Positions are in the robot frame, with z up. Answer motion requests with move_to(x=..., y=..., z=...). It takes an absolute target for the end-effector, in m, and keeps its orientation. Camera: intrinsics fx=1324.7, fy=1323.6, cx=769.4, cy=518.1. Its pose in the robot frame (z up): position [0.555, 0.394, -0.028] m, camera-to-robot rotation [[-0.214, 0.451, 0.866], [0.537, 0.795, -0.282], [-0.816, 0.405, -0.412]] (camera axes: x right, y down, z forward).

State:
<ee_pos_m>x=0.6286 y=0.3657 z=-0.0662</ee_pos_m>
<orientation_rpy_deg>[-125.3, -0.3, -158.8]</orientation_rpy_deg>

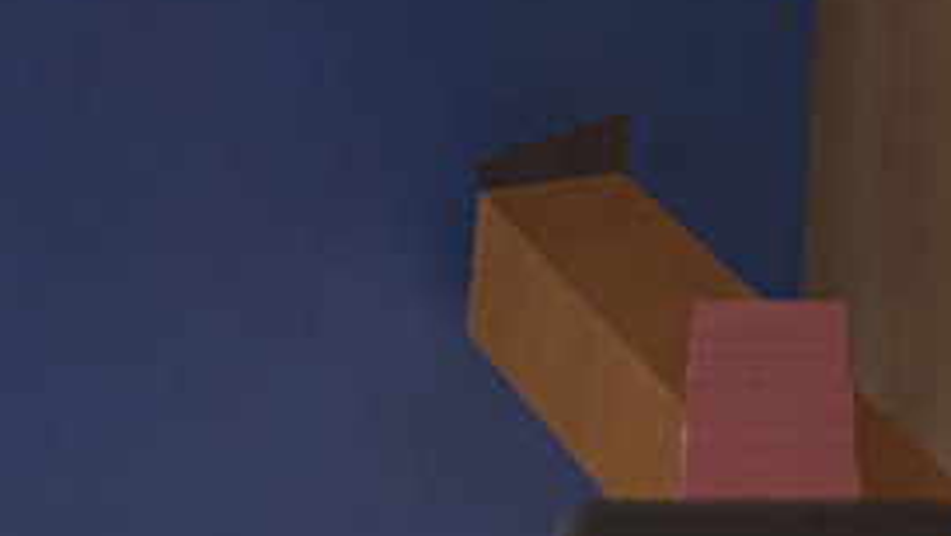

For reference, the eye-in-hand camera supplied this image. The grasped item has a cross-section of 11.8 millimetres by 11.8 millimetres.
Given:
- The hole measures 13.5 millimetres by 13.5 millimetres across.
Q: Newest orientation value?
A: [-125.3, -0.3, -158.8]

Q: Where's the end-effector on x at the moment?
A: 0.6286 m

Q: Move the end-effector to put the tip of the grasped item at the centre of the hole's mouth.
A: move_to(x=0.6285, y=0.3638, z=-0.0698)

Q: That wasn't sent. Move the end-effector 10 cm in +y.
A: move_to(x=0.6286, y=0.4657, z=-0.0662)
